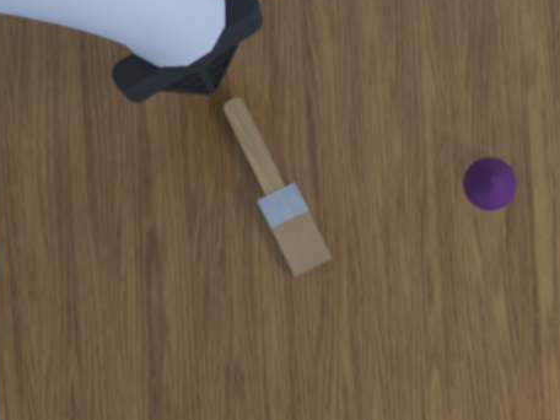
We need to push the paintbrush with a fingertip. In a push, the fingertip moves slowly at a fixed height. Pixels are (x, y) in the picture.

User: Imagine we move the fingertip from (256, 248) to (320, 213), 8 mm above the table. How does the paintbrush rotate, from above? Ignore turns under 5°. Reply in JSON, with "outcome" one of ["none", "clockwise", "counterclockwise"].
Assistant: {"outcome": "counterclockwise"}
